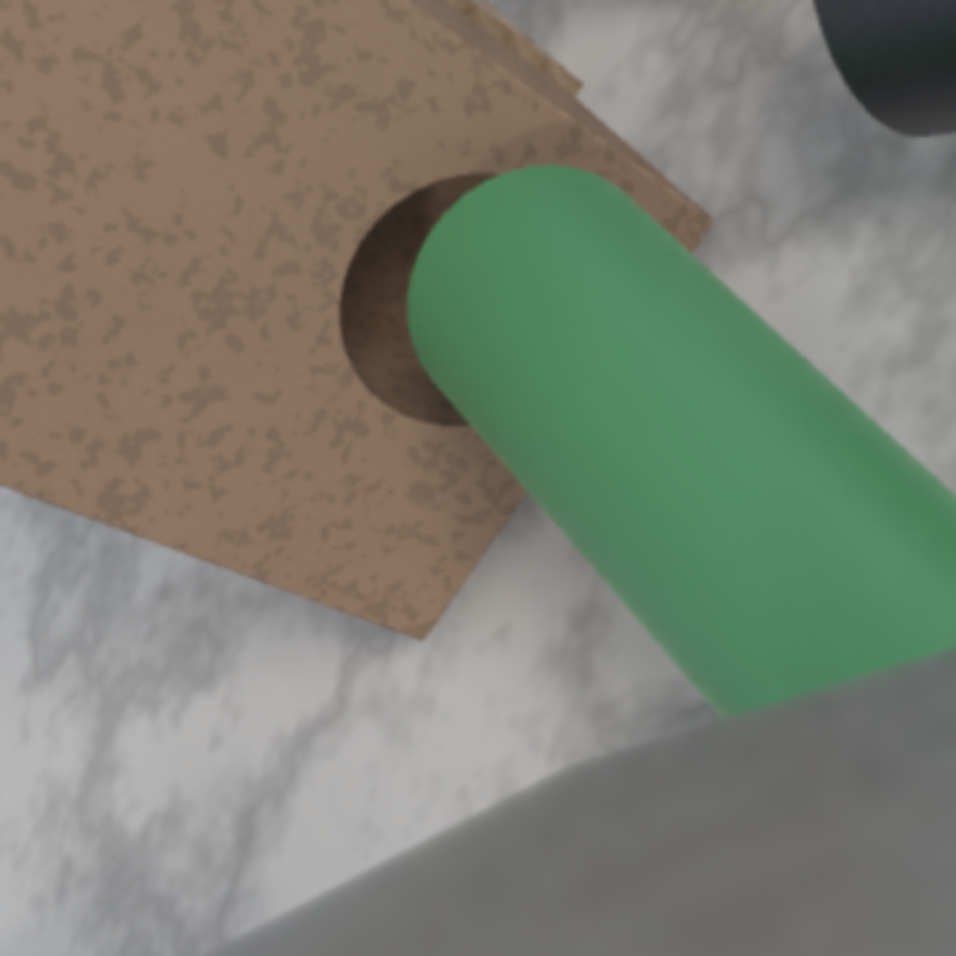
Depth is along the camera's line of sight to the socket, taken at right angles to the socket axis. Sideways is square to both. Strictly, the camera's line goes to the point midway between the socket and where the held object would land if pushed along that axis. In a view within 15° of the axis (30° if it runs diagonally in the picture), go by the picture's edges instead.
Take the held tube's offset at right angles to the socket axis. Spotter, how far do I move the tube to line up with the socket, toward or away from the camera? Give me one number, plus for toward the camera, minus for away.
-1 mm

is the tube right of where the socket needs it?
yes
